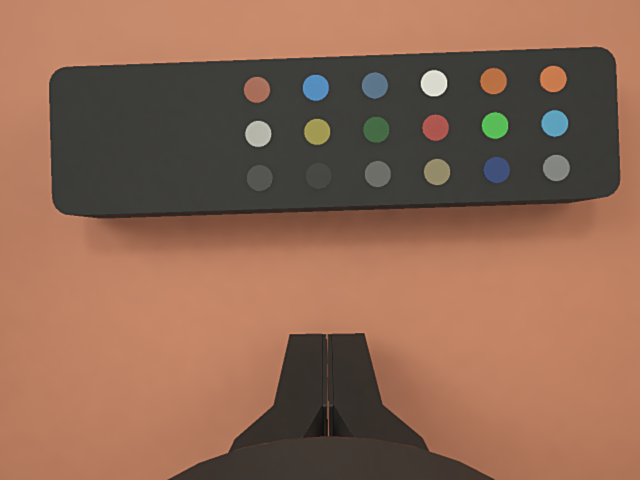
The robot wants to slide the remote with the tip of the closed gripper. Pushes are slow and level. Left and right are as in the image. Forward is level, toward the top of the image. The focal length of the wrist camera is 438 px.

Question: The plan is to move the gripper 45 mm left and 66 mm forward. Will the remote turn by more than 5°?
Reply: Yes

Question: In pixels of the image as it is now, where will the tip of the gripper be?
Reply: (175, 130)

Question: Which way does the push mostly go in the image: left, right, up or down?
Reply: up

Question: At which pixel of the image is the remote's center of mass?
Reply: (331, 138)

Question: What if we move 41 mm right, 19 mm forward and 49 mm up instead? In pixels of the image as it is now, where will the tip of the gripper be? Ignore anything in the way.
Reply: (553, 319)

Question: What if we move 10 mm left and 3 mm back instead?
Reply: (293, 362)
